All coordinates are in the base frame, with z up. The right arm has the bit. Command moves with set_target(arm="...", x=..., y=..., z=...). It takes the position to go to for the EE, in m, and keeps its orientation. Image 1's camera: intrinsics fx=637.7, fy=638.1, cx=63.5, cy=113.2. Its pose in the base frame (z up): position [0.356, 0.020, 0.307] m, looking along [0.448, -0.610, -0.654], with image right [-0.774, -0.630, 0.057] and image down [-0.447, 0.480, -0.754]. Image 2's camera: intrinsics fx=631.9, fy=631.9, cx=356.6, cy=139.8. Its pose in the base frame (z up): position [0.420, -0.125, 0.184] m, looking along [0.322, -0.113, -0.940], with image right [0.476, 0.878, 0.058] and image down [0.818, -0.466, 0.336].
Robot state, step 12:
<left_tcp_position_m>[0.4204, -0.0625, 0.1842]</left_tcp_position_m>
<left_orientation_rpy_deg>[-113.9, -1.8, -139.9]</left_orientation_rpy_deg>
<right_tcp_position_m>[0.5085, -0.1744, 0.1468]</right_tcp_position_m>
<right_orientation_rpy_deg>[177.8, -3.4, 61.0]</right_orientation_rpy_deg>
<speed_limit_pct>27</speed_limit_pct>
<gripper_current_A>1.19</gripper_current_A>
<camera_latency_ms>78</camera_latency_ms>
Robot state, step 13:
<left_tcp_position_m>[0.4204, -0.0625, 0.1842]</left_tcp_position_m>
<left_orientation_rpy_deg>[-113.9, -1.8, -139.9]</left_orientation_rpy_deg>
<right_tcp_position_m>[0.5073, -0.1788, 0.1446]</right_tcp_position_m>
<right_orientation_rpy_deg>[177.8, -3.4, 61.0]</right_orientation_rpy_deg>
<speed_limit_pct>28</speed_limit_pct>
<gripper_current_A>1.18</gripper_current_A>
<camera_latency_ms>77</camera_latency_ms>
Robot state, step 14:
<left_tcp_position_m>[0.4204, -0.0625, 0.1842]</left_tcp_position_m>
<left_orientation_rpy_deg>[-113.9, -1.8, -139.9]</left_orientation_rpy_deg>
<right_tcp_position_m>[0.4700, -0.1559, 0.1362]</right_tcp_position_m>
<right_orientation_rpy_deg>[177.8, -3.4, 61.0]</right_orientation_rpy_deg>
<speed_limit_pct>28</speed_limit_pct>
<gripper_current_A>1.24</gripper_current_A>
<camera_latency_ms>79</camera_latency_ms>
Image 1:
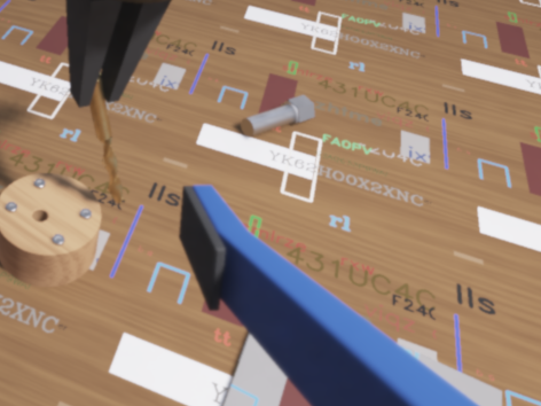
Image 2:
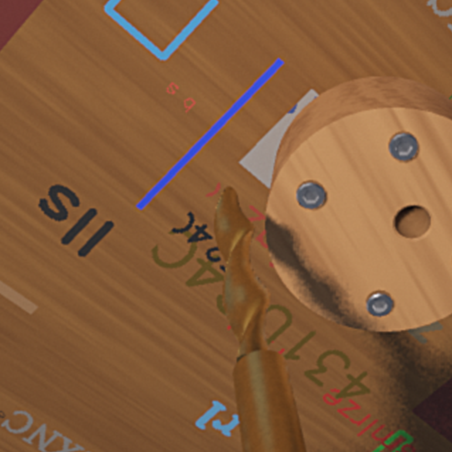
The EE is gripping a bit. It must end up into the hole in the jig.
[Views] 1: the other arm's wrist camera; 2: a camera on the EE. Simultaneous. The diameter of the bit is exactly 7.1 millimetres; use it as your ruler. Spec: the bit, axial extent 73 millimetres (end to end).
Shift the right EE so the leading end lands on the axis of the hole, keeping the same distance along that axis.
set_target(arm="right", x=0.4958, y=-0.1291, z=0.1362)
